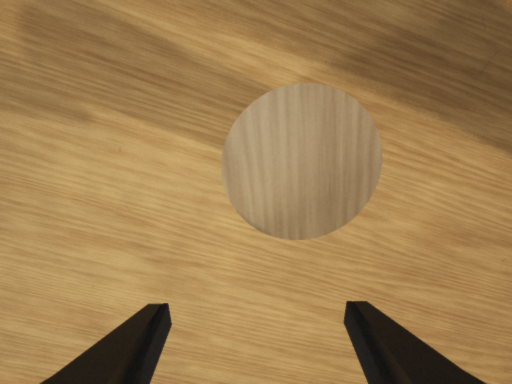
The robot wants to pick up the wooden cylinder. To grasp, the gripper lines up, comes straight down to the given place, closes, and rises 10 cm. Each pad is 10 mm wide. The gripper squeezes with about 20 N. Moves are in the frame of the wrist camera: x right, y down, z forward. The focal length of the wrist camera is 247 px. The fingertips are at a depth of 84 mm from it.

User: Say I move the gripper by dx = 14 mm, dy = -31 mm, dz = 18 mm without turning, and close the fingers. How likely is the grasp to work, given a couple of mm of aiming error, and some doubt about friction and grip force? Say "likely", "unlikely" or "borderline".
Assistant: borderline
